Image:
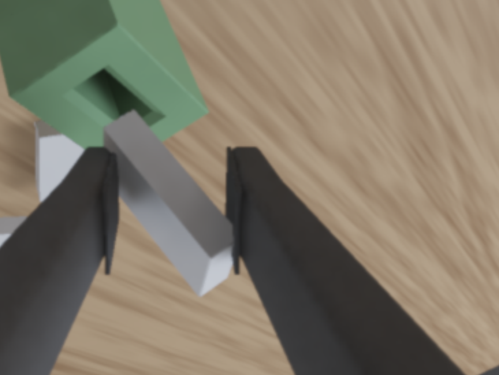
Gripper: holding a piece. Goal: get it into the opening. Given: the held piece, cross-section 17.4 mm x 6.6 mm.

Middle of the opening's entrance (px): (116,106)
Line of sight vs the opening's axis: 50°
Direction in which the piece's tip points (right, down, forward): [-0.60, -0.70, 0.38]
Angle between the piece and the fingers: 55°
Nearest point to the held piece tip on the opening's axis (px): (130,144)
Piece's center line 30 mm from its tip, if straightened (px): (164,283)
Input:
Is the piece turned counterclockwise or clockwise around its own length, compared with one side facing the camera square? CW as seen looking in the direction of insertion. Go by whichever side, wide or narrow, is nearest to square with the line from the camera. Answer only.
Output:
Clockwise
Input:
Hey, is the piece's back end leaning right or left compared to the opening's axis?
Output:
Right
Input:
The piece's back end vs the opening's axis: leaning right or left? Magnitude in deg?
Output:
Right, 19°
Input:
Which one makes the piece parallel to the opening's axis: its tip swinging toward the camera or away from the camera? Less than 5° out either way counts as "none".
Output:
Away
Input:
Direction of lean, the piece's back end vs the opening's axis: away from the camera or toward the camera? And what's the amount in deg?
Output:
Away, 11°
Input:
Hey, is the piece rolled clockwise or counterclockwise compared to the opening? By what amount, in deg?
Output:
Clockwise, 32°
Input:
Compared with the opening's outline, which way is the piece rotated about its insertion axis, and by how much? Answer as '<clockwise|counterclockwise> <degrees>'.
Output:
clockwise 32
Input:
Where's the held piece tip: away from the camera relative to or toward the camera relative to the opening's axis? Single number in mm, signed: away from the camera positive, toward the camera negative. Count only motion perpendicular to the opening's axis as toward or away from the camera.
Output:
-1.5
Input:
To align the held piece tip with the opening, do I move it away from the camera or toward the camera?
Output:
Away
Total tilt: 22°
